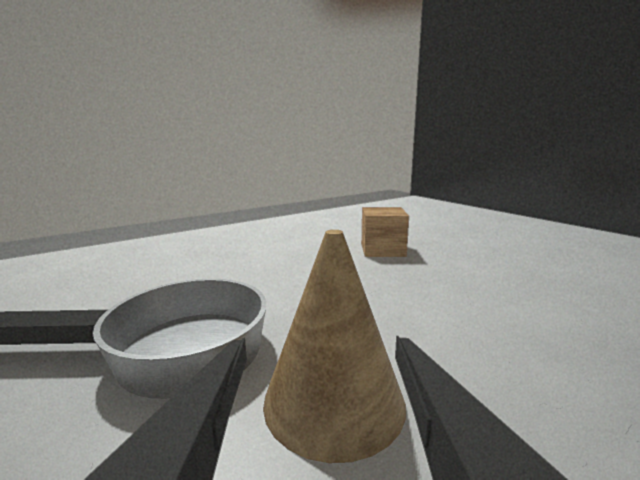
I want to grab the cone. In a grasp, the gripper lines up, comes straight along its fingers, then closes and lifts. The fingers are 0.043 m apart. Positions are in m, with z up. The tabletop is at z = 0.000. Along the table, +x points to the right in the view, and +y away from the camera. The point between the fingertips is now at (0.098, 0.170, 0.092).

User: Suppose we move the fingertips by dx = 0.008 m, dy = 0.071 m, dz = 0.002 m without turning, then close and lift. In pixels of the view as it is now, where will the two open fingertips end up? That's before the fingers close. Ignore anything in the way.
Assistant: (292, 257) and (382, 256)

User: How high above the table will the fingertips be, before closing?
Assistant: 0.094 m

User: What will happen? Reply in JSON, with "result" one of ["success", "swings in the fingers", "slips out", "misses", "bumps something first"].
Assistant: {"result": "misses"}

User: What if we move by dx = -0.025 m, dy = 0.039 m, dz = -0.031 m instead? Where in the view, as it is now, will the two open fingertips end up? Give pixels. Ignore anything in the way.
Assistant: (209, 360) and (312, 358)

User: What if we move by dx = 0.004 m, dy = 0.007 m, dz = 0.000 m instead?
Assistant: (265, 335) and (405, 333)
